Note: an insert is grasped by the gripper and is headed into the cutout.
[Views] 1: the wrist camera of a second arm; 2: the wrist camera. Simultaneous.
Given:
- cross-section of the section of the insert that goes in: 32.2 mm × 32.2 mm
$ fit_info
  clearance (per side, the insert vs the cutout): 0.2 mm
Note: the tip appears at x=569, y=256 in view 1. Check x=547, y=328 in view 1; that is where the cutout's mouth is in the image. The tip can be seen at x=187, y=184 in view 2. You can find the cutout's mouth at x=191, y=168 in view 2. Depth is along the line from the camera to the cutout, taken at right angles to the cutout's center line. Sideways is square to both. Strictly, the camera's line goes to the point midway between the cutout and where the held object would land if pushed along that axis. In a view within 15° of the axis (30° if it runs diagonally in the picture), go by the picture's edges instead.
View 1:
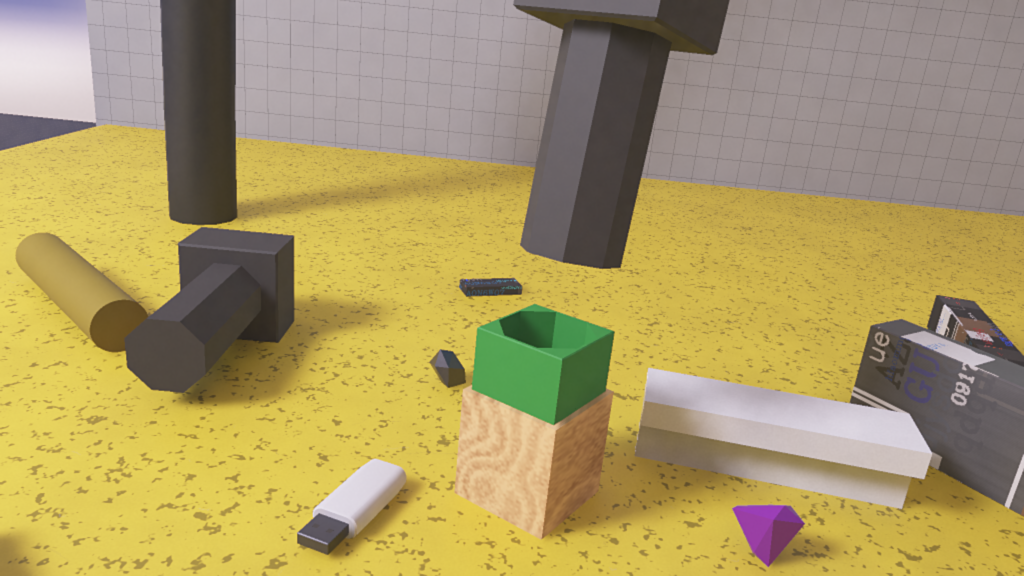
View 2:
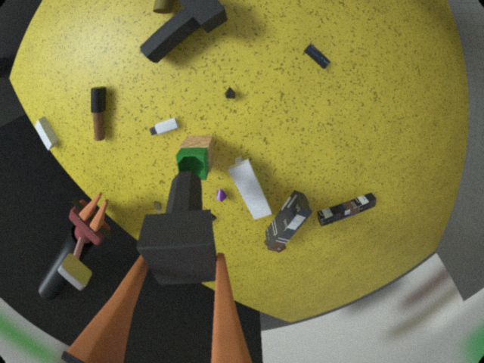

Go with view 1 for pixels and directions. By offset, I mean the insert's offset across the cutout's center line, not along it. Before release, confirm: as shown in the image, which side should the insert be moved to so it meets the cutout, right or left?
Left

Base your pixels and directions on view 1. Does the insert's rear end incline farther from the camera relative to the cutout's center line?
yes

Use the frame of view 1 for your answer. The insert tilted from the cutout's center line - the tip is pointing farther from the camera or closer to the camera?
closer

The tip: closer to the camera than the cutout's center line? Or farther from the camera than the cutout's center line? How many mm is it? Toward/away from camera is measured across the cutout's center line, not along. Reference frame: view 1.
closer, 2 mm

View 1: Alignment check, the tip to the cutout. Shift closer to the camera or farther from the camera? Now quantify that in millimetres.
farther, 2 mm

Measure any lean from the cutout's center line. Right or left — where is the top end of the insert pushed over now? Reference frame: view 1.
It is pushed over to the right.
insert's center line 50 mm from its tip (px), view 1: x=601, y=106
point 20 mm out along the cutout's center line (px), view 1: x=553, y=274
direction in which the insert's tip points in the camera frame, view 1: [-0.19, 0.96, 0.19]
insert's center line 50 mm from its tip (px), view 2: x=184, y=214
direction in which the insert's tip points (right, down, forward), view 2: [-0.19, -0.53, 0.83]
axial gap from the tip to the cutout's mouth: 28 mm
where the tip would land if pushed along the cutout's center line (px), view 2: x=192, y=171
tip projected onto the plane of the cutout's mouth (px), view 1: x=560, y=332
